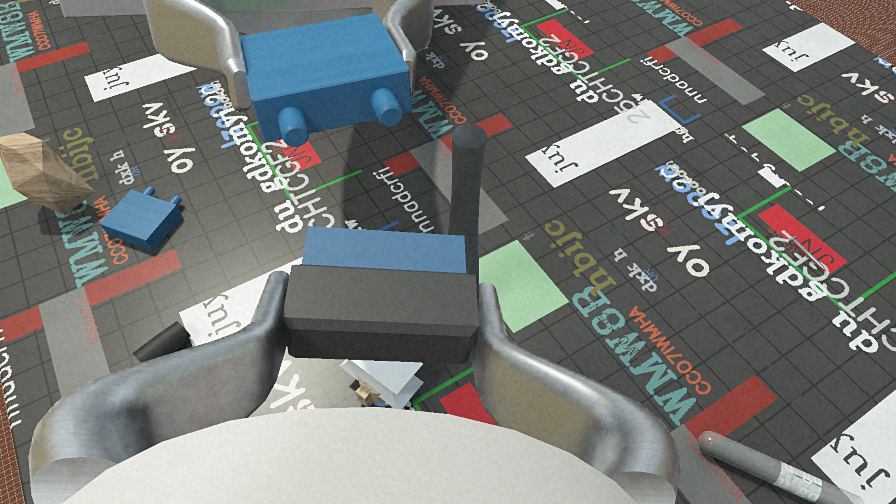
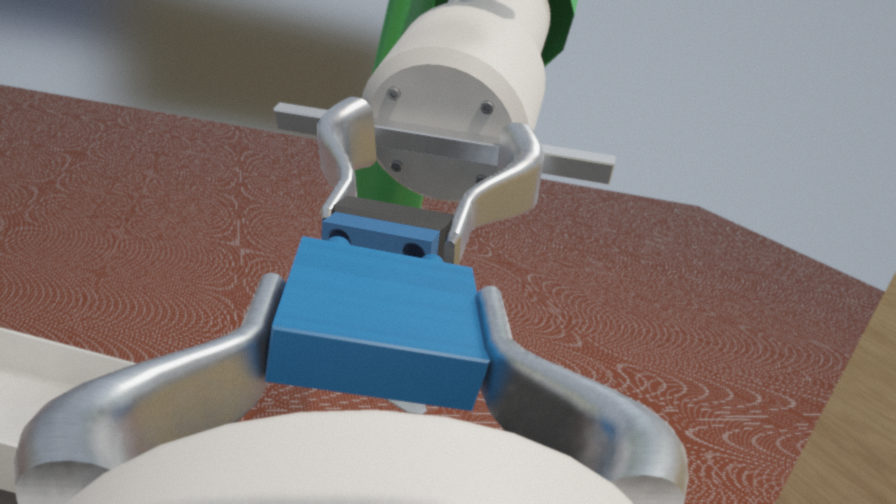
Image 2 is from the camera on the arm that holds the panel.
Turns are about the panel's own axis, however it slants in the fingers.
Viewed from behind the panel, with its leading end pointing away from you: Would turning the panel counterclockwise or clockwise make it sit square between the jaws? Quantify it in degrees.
8 degrees counterclockwise
